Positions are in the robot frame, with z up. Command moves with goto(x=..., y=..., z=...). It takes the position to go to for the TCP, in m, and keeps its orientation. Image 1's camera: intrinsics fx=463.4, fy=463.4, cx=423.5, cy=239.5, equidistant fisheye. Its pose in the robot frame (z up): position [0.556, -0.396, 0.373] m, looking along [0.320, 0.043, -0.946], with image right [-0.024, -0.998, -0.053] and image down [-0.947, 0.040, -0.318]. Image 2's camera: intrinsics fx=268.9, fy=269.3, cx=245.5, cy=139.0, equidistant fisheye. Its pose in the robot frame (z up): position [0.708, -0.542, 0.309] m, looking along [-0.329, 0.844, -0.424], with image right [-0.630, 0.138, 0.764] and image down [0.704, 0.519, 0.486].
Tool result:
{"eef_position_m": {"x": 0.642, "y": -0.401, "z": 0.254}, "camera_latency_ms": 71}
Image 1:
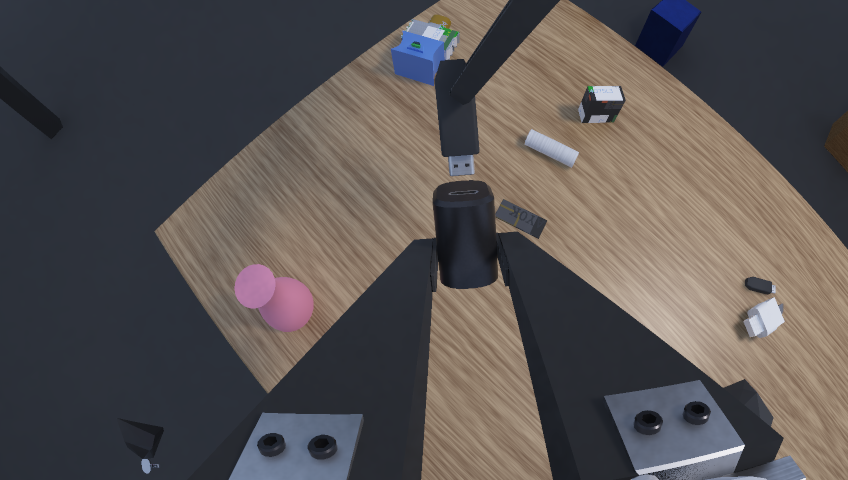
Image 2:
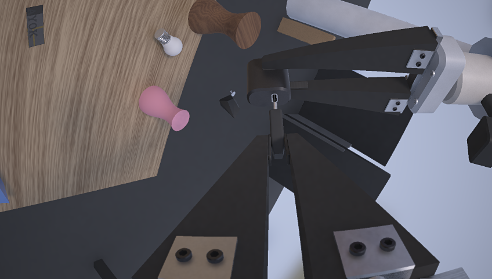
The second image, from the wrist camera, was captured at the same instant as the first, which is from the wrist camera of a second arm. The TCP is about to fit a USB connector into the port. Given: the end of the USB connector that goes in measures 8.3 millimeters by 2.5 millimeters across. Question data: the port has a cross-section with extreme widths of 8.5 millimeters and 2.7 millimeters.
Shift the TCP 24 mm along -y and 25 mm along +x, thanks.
goto(x=0.667, y=-0.425, z=0.254)
